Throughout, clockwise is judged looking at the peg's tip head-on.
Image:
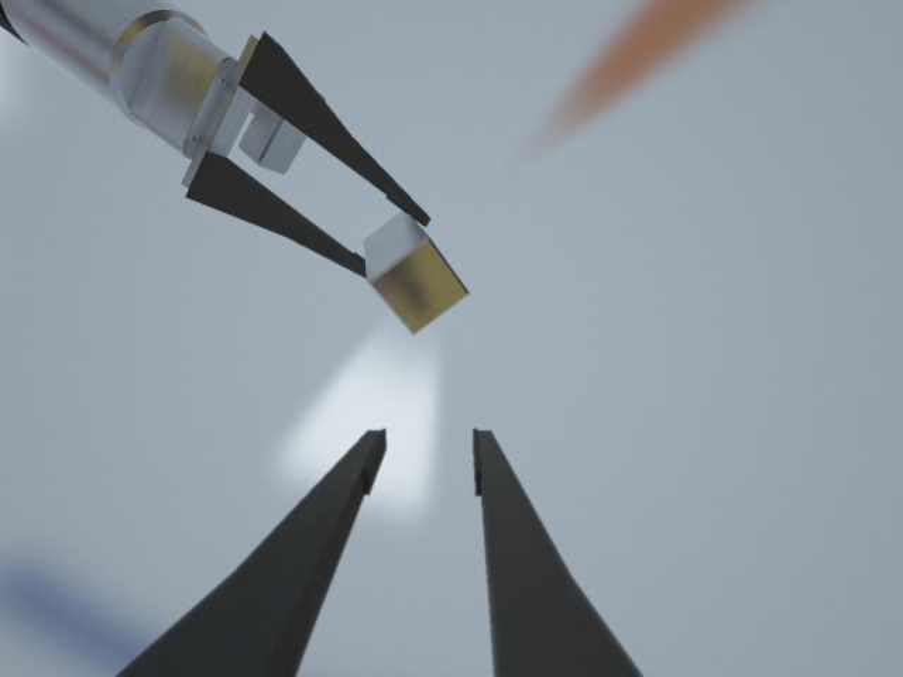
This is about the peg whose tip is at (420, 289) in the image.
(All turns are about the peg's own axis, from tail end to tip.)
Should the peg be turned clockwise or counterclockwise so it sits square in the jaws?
counterclockwise
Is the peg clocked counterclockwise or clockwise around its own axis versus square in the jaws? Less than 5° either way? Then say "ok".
clockwise
